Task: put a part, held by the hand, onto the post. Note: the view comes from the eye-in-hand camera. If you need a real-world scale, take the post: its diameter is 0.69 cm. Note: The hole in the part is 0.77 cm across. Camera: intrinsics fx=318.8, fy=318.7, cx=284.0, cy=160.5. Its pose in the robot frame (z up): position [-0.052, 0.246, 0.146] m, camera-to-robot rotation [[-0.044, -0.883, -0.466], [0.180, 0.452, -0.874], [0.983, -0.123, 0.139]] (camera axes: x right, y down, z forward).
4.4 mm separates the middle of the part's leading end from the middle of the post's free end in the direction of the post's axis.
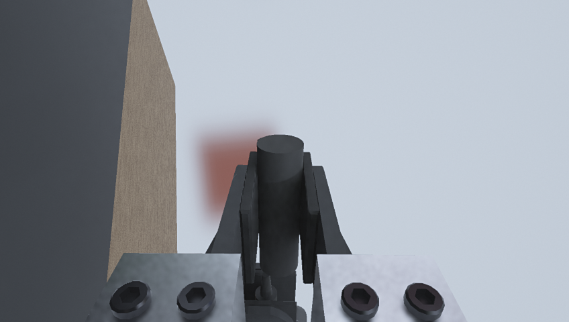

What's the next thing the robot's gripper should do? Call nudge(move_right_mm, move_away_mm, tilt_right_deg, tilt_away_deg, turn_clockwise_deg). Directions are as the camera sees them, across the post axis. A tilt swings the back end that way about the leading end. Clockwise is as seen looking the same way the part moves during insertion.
nudge(-3.4, 0.4, 0, 0, 0)
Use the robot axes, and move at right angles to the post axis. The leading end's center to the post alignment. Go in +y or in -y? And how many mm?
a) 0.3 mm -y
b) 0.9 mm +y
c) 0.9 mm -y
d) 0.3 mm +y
c
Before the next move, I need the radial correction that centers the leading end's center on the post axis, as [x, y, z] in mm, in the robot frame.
[0.2, -0.9, -3.3]
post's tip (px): (265, 274)
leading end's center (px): (278, 263)
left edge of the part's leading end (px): (259, 263)
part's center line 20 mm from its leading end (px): (279, 200)
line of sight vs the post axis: 43°
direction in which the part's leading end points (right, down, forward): [-0.02, 0.89, 0.45]
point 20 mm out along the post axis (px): (265, 214)
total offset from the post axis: 3.5 mm
